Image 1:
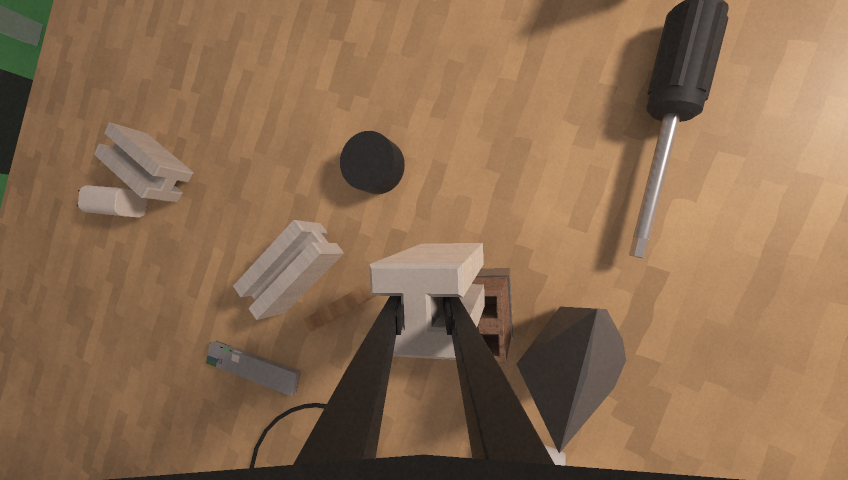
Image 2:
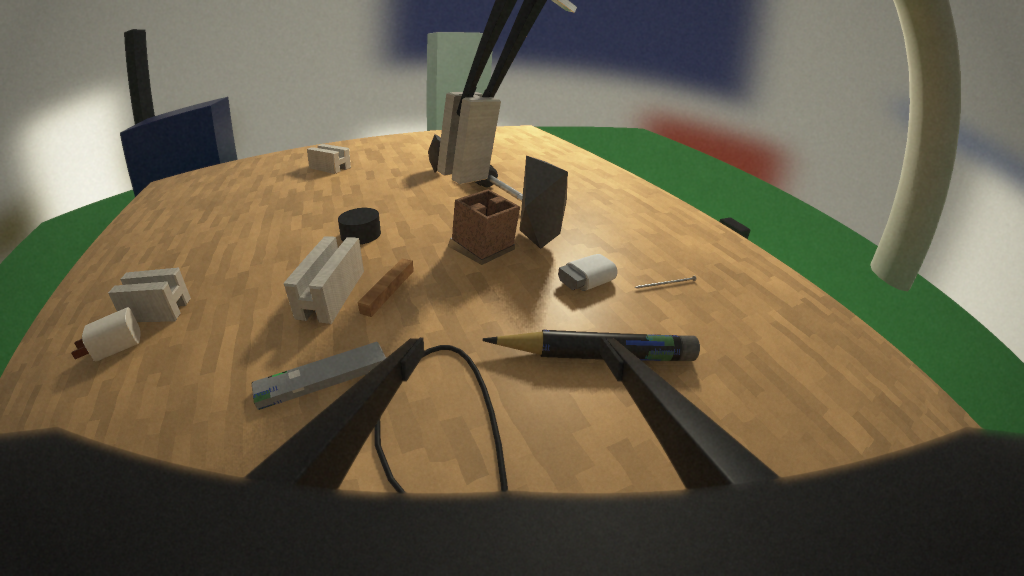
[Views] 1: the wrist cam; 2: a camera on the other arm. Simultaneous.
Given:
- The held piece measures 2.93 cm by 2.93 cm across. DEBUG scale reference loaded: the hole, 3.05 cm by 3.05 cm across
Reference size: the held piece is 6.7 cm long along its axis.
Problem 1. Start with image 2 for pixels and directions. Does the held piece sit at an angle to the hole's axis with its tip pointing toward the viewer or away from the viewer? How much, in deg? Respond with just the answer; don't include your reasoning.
Toward, 2°
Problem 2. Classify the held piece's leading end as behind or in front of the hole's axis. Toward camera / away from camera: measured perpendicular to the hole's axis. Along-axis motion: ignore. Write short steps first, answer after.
Image 2: tip at [462, 175], hole at [487, 202]
Image 1: tip at [452, 273], hole at [467, 326]
Let g be the gap along the axis, d the offset away from image 2's camera, and s the offset to the right in image 2
s ≈ -22.7 mm
In image 2 it looks 19.2 mm out along the axis: 0.89 g + 0.45 d + 0.02 s = 19.2
In image 1 it looks -17.5 mm out along the axis: 0.36 g - 0.91 d + 0.2 s = -17.5
Solving: g = 12.4 mm, d = 19.1 mm
So: Behind
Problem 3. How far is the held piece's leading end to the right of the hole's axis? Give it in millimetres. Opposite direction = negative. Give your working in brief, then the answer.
Tip at [462, 175], hole at [487, 202]
Gap along the axis ≈ 12.3 mm
Pushed straight in, it lands at [460, 189]
Its miss has a component of 28.2 px to the left
Scale that way ≈ 1.24 px/mm
Offset = 28.2 / 1.24 = 22.7 mm
So: -22.7
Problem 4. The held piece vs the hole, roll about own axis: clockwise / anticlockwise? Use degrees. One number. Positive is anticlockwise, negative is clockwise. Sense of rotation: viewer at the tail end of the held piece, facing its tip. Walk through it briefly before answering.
Across its tip, its midline runs from [448, 178] to [474, 173]
Matched to the hole, that would run from [449, 178] to [474, 173]
So it's rolled about 2° clockwise
So: -2
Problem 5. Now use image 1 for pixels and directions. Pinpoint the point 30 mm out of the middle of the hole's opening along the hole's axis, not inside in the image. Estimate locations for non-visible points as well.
[454, 347]
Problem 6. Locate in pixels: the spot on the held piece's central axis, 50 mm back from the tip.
[428, 299]
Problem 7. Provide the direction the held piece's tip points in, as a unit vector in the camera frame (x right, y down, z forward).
[0.25, -0.09, 0.96]
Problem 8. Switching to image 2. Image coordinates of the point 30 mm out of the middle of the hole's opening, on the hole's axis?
[492, 167]
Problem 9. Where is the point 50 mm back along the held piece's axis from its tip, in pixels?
[470, 116]
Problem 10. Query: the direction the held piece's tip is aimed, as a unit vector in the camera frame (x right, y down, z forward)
[-0.18, 0.79, 0.59]
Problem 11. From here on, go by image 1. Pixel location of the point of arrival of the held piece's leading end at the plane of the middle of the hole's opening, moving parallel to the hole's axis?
[458, 269]
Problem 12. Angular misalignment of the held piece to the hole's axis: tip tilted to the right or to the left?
Left
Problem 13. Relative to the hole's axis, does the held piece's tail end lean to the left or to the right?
Right
